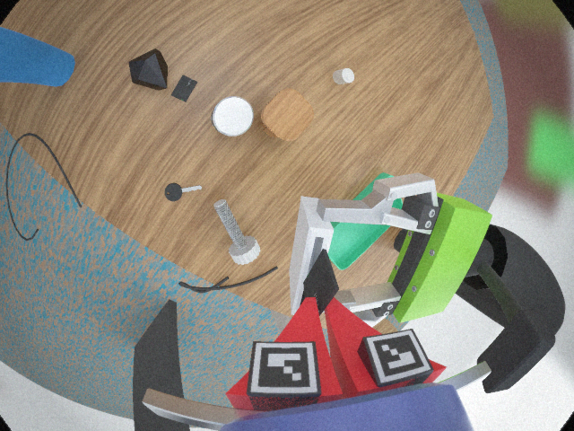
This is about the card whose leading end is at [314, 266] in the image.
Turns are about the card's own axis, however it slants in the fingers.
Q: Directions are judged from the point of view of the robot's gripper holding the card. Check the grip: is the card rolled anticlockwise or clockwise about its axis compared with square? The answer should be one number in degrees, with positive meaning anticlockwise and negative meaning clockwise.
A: -22.8

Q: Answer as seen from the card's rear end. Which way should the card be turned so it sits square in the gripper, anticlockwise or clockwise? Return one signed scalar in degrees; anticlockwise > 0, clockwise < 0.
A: 22.8

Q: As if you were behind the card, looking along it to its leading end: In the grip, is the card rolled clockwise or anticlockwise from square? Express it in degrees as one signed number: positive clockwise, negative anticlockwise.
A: 22.8

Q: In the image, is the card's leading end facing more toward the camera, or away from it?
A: away
